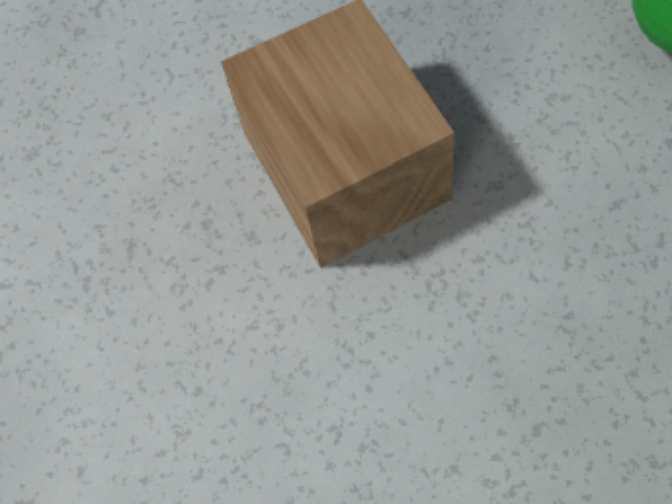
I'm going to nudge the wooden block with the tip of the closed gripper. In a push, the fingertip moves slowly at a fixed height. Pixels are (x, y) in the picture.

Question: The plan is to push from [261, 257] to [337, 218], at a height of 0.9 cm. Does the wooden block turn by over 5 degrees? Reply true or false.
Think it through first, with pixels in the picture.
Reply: In the picture, it goes mostly right.
The center of mass is at [340, 133]. Projected to the push's height, it's at [344, 154].
The push's line passes below the center of mass.
Pushing right, below the center of mass, turns it counterclockwise.
Answer: true
